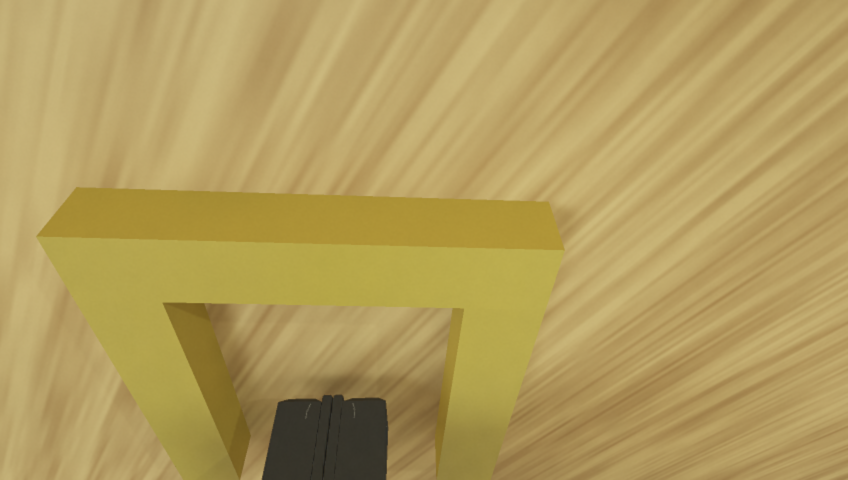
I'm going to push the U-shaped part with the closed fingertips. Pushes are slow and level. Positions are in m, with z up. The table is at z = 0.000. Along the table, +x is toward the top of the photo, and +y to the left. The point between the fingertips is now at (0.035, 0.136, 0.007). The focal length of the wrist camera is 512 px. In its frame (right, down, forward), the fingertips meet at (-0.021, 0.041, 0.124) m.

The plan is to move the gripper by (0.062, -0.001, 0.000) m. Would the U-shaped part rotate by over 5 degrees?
No.

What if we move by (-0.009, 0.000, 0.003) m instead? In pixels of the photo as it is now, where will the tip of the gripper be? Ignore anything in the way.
(339, 436)

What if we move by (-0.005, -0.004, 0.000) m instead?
(352, 418)
